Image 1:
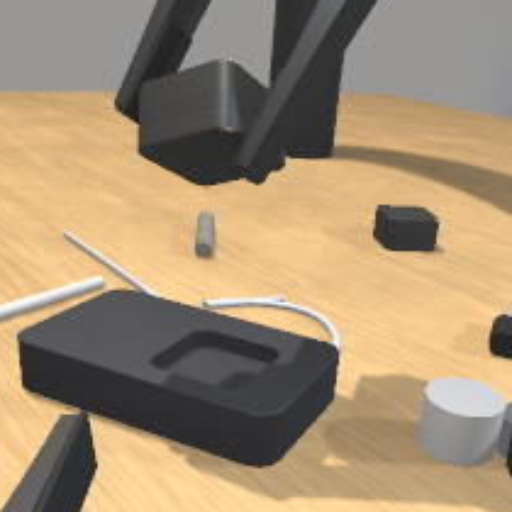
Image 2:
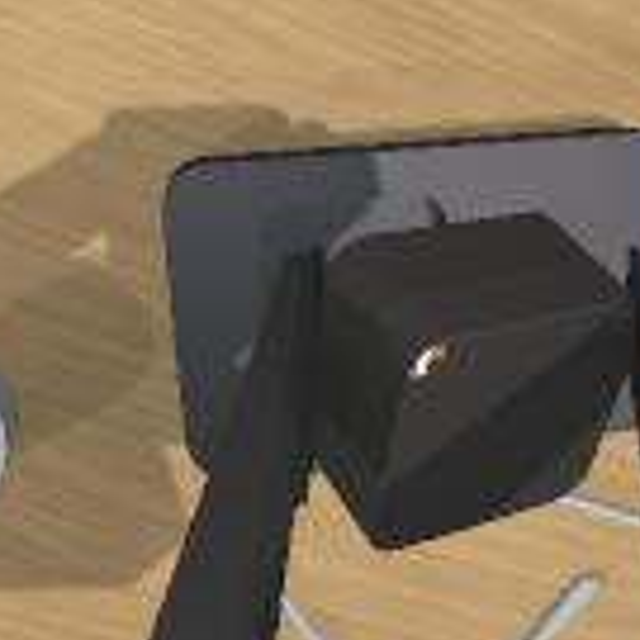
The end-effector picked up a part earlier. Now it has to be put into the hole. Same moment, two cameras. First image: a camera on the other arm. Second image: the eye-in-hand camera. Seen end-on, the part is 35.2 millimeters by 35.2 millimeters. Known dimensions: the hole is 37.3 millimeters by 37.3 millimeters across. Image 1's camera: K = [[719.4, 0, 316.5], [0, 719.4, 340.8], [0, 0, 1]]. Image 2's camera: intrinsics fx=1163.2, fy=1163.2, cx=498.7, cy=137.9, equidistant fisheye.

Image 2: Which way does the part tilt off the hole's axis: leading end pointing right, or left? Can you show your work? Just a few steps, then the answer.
Leading end at (426, 330)
20 mm back along its center line: (507, 426)
If it were straight, that would be at (460, 365)
The difference has a component of 53.9 px right
At about 8.06 px/mm, that's 53.9 / 8.06 = 6.7 mm
Its rear end leans asin(6.7 / 20) = 20° that way, so its leading end points left
So: left
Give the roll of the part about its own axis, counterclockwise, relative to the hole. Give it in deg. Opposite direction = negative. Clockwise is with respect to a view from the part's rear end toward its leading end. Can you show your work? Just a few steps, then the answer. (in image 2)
Across its leading end, its midline runs from (309, 353) to (530, 309)
Matched to the hole, that would run from (307, 363) to (532, 300)
So it's rolled about 5° clockwise
So: -5
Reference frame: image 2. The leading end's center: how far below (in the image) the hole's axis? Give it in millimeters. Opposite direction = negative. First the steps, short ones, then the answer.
Leading end at (426, 330), hole at (358, 295)
Gap along the axis ≈ 71.8 mm
Pushed straight in, it lands at (352, 254)
Its miss has a component of 41.1 px up in the image
Scale that way ≈ 5.06 px/mm
Offset = 41.1 / 5.06 = 8.1 mm
So: -8.1
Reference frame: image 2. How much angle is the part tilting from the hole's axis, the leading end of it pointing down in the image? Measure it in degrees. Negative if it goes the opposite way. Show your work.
Leading end at (426, 330)
20 mm back along its center line: (507, 426)
If it were straight, that would be at (460, 365)
The difference has a component of 72.4 px down in the image
At about 7.93 px/mm, that's 72.4 / 7.93 = 9.1 mm
Its rear end leans asin(9.1 / 20) = 27° that way, so its leading end points up in the image
So: -27
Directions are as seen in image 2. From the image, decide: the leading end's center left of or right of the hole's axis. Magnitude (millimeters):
1.1 mm left
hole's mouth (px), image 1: (216, 357)
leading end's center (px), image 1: (213, 159)
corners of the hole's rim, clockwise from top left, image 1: (142, 363), (200, 327), (285, 351), (236, 392)
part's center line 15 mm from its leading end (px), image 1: (213, 114)
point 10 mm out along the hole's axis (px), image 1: (217, 332)
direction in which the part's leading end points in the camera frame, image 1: [0.02, 0.99, -0.16]
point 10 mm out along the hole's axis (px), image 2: (366, 304)
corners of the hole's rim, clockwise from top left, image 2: (255, 207), (445, 192), (457, 376), (272, 396)
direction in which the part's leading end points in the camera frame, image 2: [-0.54, -0.49, 0.69]
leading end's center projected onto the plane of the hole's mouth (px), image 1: (206, 366)
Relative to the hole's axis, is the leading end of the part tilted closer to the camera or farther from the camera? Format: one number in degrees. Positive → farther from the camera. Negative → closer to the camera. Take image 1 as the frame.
-34
